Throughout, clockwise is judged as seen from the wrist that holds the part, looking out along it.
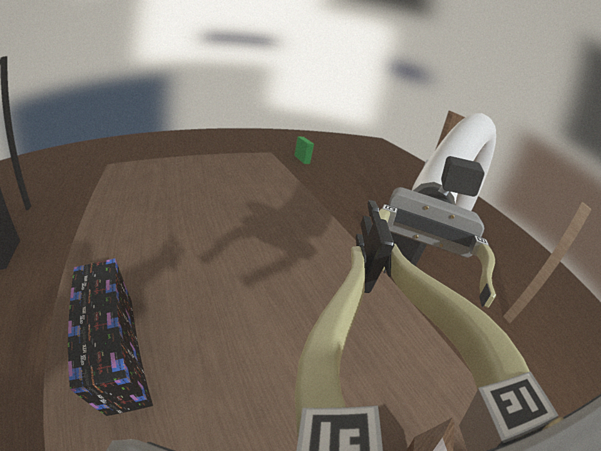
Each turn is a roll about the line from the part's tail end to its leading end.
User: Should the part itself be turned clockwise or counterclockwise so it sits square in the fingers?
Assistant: Counterclockwise

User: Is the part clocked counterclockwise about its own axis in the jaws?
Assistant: No
